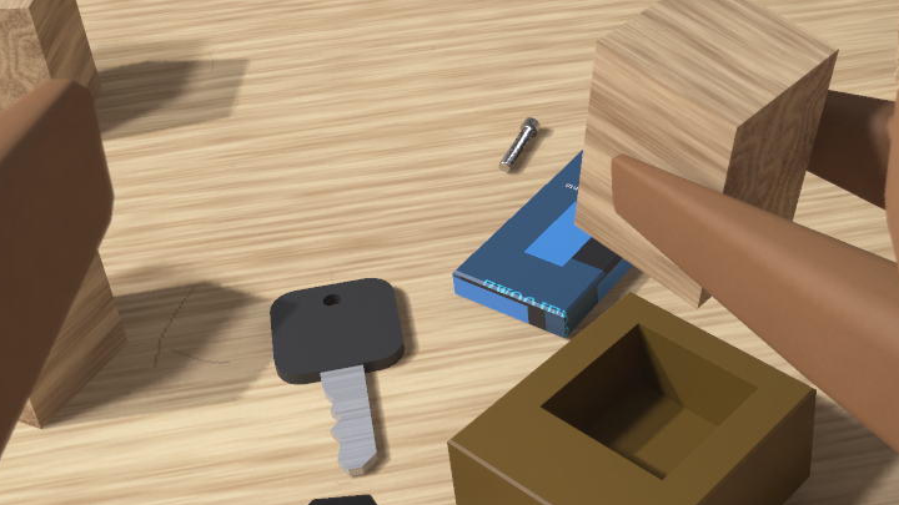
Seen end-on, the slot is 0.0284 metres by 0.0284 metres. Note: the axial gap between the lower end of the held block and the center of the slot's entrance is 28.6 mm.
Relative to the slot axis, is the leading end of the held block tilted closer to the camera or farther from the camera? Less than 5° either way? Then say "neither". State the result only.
farther
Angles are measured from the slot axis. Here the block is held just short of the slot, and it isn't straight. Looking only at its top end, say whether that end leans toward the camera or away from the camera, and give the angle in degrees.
Toward the camera, 6.5°
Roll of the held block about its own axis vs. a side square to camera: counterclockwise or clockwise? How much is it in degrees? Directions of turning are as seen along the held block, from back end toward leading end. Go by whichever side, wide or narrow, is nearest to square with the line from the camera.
30.4° clockwise
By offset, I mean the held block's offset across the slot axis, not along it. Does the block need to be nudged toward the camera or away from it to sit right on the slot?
Toward it
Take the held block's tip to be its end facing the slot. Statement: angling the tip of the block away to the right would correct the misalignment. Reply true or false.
true
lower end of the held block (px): [683, 226]
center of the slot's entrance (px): [649, 397]
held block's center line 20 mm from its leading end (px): [700, 142]
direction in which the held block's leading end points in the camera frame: [-0.11, 0.70, 0.70]
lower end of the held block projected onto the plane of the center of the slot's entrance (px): [683, 343]
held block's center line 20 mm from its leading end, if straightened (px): [683, 133]
